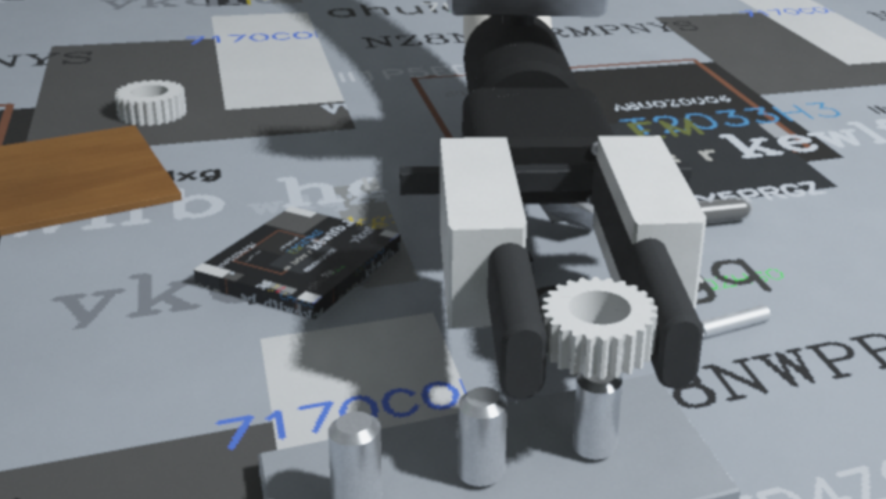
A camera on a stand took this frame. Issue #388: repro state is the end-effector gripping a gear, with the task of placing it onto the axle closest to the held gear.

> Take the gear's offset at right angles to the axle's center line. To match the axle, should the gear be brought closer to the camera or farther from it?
Farther

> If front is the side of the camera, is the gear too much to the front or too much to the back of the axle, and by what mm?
Too much to the front, 3 mm.

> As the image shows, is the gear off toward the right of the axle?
No

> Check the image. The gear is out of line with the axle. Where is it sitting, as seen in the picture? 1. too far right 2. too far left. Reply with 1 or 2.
2

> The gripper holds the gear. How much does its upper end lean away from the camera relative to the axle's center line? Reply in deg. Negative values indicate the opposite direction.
0

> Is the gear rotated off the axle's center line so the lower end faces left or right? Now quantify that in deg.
0 degrees

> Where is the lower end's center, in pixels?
(597, 344)

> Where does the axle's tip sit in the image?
(599, 373)

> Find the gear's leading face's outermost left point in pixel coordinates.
(546, 341)

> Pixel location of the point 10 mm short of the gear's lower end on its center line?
(599, 312)

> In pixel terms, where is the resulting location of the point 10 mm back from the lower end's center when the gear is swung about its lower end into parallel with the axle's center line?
(599, 312)

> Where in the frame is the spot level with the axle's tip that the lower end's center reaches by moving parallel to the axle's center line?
(594, 379)
